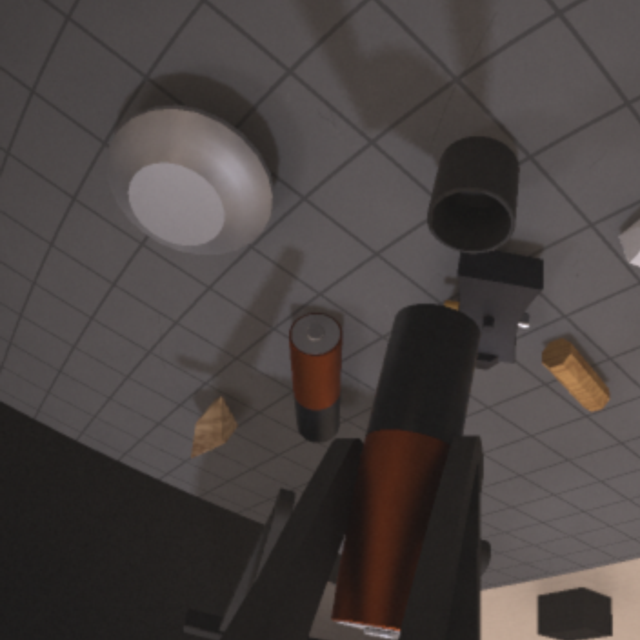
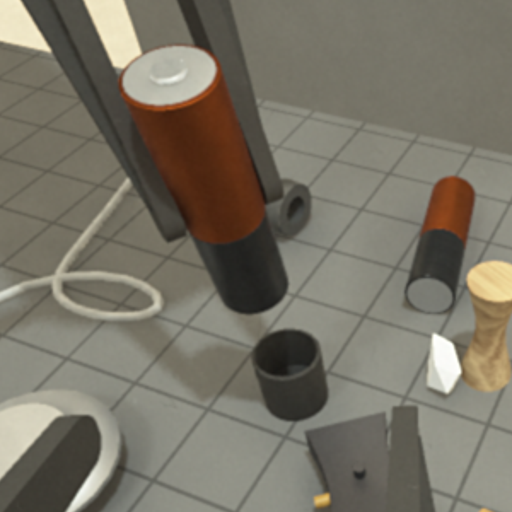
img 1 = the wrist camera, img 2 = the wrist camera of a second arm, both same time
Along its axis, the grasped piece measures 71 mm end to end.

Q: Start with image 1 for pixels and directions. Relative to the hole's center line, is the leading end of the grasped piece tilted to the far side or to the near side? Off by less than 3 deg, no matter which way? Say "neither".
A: near side
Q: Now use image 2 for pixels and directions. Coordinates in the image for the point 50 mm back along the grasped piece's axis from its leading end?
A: (200, 152)
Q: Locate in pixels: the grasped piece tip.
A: (254, 287)
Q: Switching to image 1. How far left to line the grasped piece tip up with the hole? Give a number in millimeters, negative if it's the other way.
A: -4.4
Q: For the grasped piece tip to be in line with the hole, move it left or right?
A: right
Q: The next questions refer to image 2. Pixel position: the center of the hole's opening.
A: (286, 352)
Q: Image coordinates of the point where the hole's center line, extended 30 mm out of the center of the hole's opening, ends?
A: (269, 288)
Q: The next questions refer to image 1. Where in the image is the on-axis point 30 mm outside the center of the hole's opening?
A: (459, 305)
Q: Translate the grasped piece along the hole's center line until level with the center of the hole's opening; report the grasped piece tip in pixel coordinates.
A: (453, 228)
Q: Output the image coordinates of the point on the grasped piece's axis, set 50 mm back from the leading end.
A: (396, 535)
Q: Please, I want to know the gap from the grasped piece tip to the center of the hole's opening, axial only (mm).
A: 34.8 mm
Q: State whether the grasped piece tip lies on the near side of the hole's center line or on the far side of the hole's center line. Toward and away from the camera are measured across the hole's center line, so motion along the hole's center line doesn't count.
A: far side
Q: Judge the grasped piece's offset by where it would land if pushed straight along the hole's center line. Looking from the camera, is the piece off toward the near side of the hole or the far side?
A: Far side
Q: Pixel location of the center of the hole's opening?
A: (470, 222)
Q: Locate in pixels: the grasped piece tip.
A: (437, 327)
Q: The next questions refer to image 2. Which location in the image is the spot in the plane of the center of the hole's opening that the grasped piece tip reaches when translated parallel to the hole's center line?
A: (275, 362)
